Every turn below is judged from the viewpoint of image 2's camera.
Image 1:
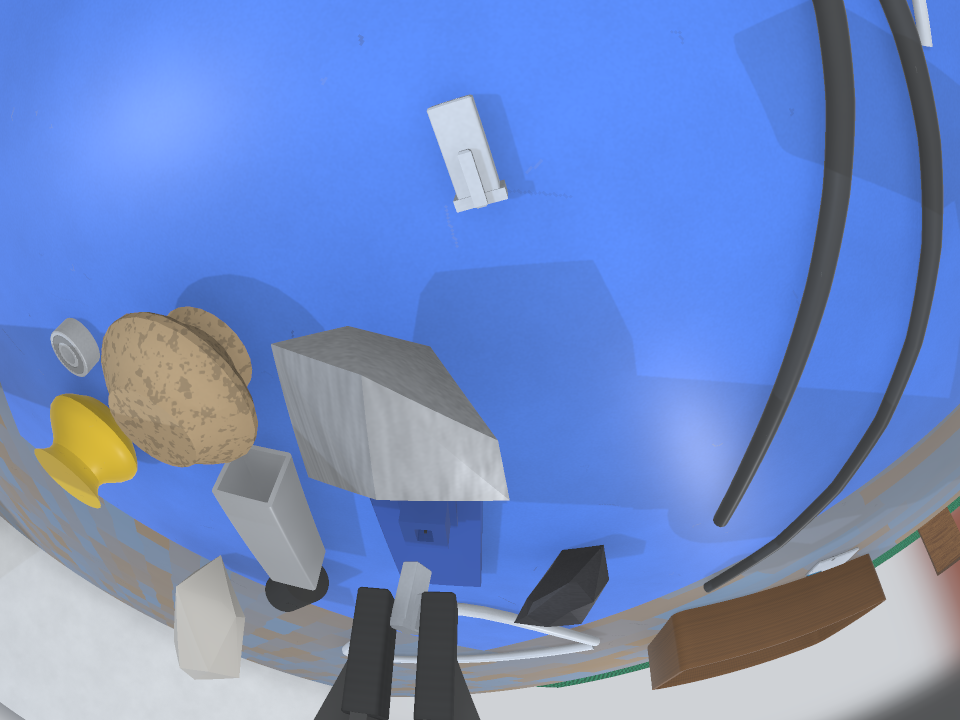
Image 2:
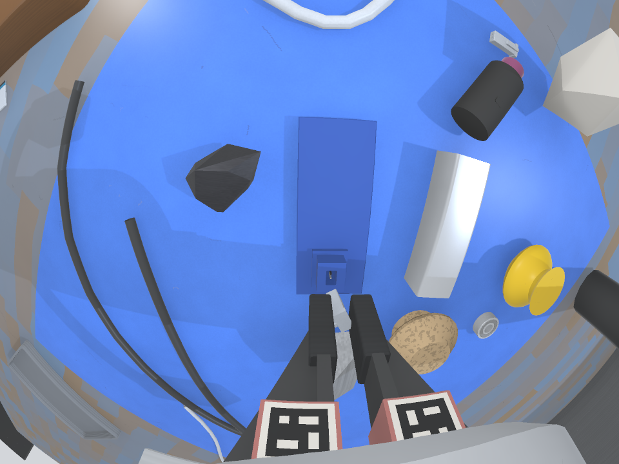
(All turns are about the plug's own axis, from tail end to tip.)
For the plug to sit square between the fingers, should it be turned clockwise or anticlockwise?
clockwise
